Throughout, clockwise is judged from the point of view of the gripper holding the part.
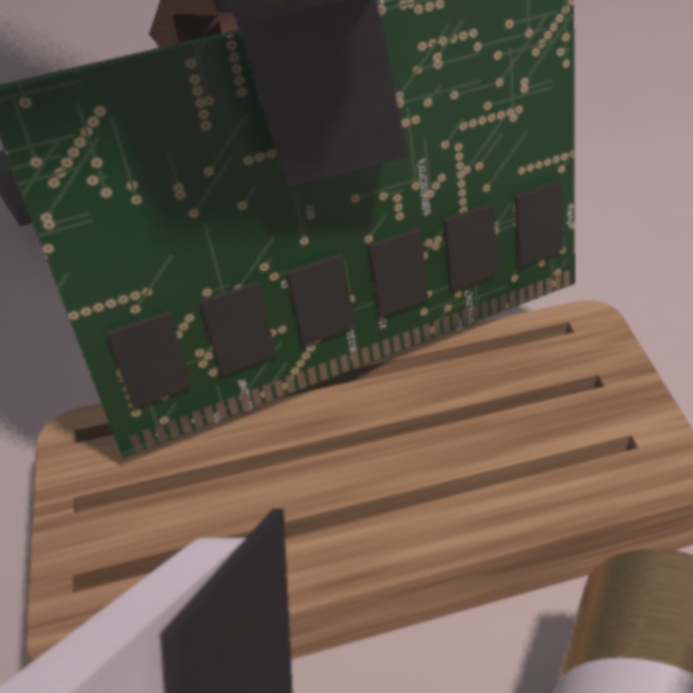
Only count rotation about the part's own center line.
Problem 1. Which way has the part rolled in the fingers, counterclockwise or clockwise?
counterclockwise
